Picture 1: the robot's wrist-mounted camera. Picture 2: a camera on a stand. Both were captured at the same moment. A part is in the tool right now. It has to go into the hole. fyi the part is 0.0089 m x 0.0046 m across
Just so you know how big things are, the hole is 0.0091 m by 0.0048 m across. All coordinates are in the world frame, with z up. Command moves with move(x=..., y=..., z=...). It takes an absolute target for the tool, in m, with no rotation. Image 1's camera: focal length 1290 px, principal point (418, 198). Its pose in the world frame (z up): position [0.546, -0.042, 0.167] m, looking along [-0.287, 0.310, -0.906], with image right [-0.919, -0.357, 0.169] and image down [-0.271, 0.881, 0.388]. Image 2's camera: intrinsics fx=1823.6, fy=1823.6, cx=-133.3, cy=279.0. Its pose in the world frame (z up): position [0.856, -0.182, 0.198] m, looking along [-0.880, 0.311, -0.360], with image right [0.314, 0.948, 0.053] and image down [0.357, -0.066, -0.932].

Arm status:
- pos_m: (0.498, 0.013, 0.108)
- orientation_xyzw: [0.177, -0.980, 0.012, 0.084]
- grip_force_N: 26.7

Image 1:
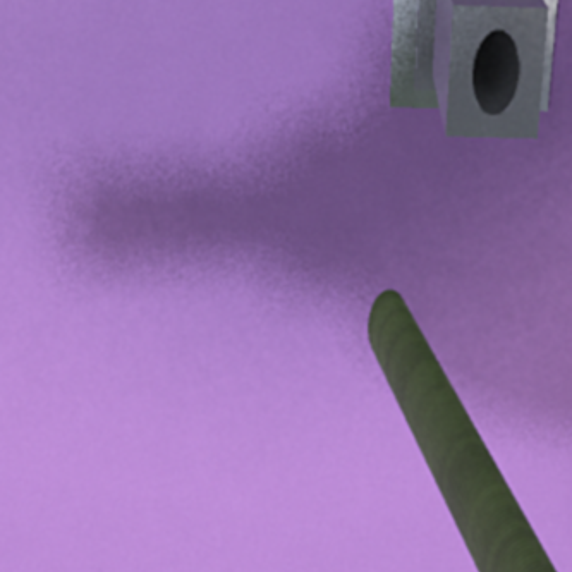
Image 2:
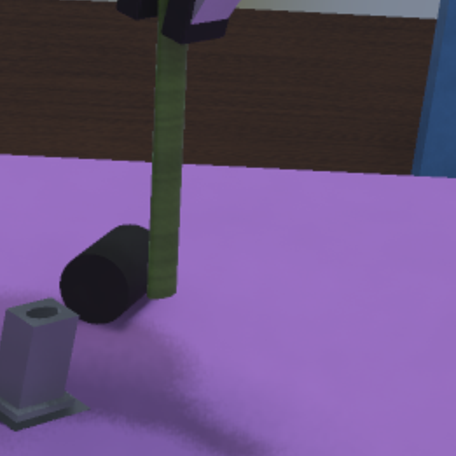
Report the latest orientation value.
[0.177, -0.980, 0.012, 0.084]
